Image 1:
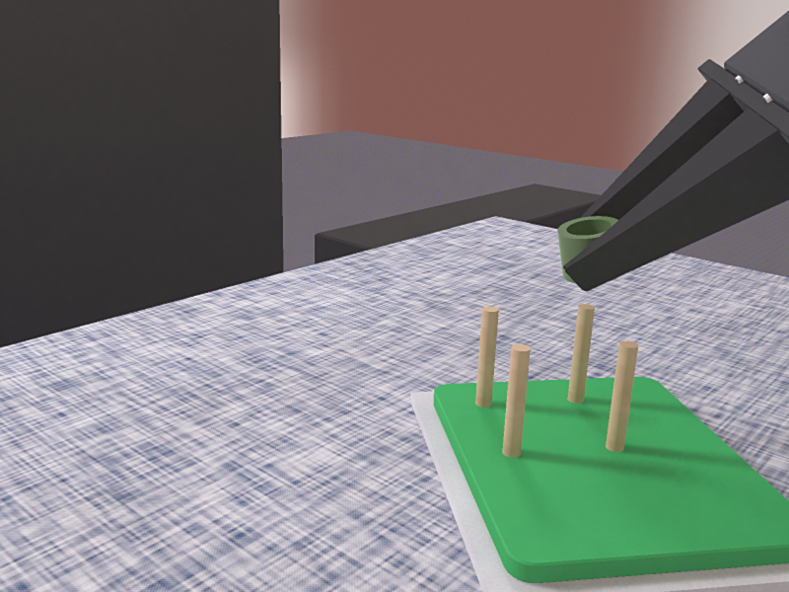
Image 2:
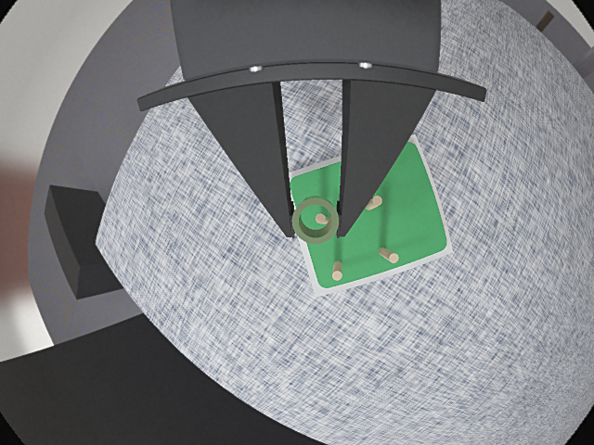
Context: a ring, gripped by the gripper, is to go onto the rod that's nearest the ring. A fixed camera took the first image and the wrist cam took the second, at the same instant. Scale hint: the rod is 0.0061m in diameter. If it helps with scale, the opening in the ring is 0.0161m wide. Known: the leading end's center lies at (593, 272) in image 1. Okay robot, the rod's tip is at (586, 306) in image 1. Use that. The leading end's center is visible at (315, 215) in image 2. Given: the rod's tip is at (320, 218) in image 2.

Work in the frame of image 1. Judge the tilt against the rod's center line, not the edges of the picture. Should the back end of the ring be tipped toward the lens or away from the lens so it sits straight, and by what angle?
Away from the lens, 8°

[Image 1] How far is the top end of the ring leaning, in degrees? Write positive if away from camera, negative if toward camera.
-8°

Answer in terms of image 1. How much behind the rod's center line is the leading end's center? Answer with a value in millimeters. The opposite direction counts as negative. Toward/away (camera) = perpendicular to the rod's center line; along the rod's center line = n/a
2

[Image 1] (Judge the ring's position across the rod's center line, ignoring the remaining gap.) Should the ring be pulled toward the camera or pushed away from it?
pulled

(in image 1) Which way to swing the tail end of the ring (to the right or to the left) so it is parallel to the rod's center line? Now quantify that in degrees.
11° right

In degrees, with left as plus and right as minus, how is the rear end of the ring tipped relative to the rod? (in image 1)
+11°

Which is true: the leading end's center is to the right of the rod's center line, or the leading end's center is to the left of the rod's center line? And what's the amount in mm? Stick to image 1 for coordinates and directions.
1 mm right
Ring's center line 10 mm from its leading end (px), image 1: (590, 247)
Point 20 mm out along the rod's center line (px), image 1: (592, 255)
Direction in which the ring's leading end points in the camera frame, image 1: [0.19, 0.90, 0.39]
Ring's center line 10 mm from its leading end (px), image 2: (315, 218)
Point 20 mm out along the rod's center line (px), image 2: (317, 217)
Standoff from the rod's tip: 13 mm
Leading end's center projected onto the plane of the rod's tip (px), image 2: (317, 216)
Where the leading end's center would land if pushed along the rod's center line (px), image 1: (589, 305)

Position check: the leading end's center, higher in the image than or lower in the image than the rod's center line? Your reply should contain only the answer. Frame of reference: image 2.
Higher

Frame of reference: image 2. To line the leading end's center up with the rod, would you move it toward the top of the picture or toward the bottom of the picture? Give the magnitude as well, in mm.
1 mm down
